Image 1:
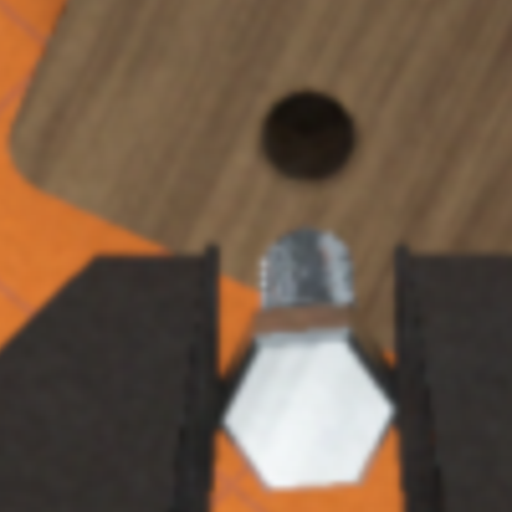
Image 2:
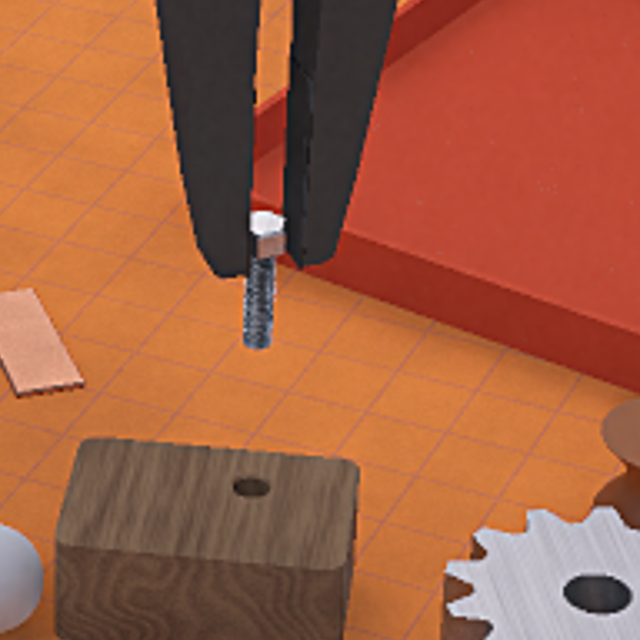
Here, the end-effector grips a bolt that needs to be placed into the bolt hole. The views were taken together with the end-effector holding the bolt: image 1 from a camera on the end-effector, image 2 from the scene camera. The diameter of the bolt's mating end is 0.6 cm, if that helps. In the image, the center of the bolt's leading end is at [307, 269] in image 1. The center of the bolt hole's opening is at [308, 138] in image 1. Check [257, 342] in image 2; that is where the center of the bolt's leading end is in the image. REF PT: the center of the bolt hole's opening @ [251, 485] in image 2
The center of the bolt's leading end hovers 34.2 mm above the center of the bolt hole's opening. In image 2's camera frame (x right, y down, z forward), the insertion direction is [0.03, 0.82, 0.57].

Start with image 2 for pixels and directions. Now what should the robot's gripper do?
It's lined up and straight, so guide it straight in.
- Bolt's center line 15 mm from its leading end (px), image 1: [307, 343]
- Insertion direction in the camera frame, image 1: [0.00, -0.18, 0.98]
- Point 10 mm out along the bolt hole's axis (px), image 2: [252, 444]
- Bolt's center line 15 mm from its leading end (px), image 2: [259, 277]
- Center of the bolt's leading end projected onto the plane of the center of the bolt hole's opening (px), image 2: [251, 485]
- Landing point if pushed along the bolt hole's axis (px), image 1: [307, 138]
